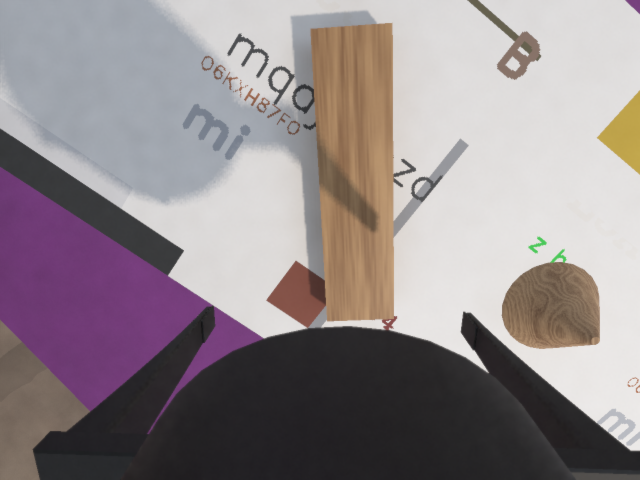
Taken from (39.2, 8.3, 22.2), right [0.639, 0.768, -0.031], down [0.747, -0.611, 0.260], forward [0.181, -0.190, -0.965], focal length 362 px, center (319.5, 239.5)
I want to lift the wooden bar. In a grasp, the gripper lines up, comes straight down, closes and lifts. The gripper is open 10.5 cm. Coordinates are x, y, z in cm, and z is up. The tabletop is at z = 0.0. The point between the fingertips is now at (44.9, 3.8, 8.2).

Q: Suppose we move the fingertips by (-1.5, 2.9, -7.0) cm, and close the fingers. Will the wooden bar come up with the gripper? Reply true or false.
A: true

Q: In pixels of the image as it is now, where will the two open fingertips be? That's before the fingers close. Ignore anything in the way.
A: (269, 215) and (448, 218)

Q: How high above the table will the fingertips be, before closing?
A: 1.1 cm
